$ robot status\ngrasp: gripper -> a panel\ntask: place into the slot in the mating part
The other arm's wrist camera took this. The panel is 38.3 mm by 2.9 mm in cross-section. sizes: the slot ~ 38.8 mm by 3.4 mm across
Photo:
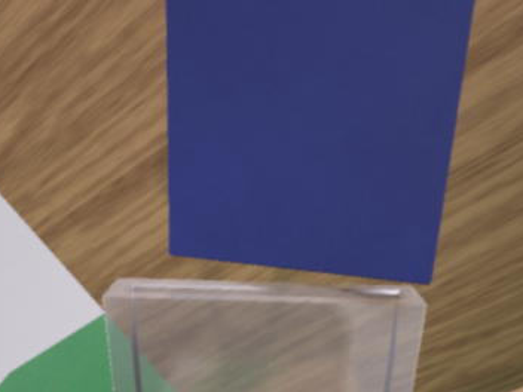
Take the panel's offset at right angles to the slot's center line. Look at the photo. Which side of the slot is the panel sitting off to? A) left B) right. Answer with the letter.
B
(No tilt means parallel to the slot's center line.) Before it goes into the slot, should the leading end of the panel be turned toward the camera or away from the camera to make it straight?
away
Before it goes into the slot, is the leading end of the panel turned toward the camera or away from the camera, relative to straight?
toward
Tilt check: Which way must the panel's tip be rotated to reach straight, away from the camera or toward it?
The tip must be rotated 6° away from the camera.
